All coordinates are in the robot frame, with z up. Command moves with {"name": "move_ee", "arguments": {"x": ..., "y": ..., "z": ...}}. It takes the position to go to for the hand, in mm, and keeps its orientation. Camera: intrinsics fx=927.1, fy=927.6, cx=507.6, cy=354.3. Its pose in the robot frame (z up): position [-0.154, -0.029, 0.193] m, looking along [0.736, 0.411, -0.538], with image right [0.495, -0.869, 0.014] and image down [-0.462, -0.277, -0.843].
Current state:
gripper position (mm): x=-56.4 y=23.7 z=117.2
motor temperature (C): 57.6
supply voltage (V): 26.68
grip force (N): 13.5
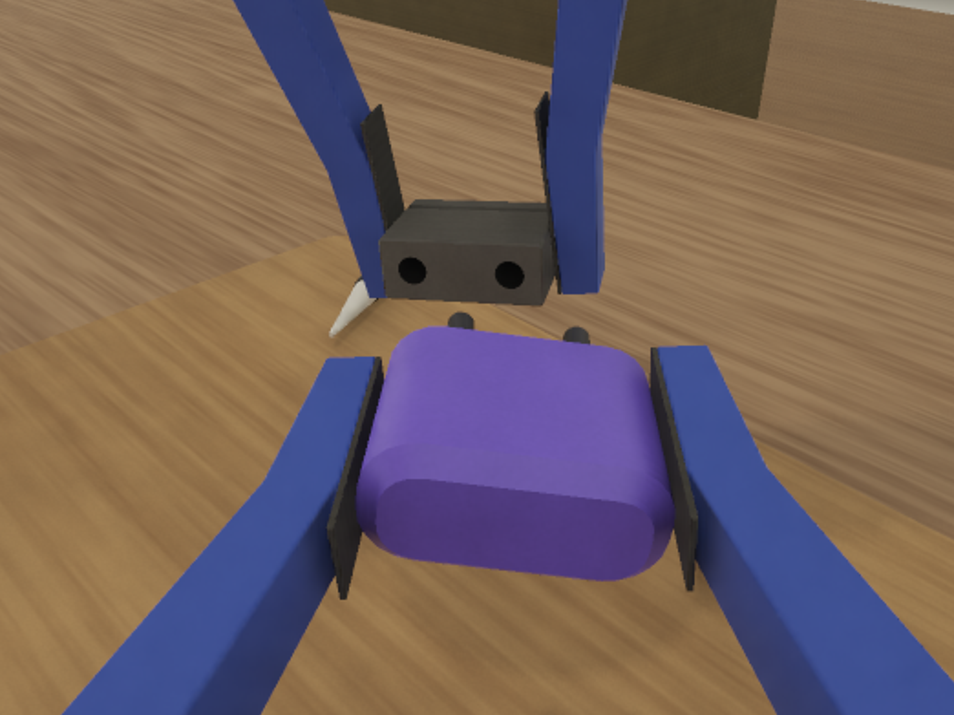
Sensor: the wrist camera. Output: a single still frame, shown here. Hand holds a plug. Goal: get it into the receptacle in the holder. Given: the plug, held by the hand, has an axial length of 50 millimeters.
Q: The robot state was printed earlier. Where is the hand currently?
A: x=-56.4 y=23.7 z=117.2

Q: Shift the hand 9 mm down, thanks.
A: {"name": "move_ee", "arguments": {"x": -56.4, "y": 23.7, "z": 108.2}}

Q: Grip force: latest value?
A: 13.5 N
